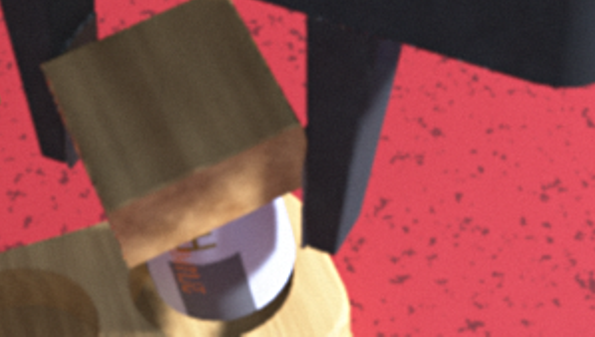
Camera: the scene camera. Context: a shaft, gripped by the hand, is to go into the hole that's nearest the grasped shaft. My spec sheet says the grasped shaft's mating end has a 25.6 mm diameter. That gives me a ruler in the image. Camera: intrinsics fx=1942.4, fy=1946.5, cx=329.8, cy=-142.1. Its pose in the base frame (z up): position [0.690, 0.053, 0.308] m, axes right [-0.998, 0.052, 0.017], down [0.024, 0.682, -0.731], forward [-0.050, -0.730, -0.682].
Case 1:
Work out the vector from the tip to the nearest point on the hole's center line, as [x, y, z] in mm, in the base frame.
[2.5, -1.6, -0.2]

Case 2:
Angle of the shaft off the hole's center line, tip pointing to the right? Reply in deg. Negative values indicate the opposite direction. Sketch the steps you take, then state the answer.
Tip at (224, 263)
50 mm back along its center line: (168, 95)
If it were straight, that would be at (208, 57)
The difference has a component of 42.4 px to the left
At about 6.26 px/mm, that's 42.4 / 6.26 = 6.8 mm
Its back end leans asin(6.8 / 50) = 8° that way, so its tip points to the right
=> +8

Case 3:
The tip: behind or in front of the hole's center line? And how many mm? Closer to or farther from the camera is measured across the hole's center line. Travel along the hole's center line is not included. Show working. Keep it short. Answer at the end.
Tip at (224, 263), hole at (211, 274)
Gap along the axis ≈ 4.9 mm
Pushed straight in, it lands at (225, 281)
Its miss has a component of 7.6 px toward the viewer
Scale that way ≈ 4.36 px/mm
Offset = 7.6 / 4.36 = 1.7 mm
=> 1.7 mm in front

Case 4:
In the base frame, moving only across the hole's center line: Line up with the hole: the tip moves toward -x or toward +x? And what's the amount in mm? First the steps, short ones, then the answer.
Move to the right ≈ -2.4 mm, along [-1.00, -0.06, 0.02]
Move away from the viewer ≈ 1.7 mm, along [0.05, -0.99, -0.09]
x: -2.4 × -1.0 + 1.7 × 0.05 = 2.5 mm
=> 2.5 mm +x

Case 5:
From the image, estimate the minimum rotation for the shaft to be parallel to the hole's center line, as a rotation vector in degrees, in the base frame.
[8, -7, -1]

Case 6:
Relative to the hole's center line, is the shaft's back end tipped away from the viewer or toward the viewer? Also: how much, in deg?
8 degrees toward

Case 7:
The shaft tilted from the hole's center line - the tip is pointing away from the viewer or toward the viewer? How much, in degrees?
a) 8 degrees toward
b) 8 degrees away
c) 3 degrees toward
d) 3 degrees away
b

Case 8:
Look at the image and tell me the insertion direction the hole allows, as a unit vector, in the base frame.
[-0.03, 0.09, -1.00]
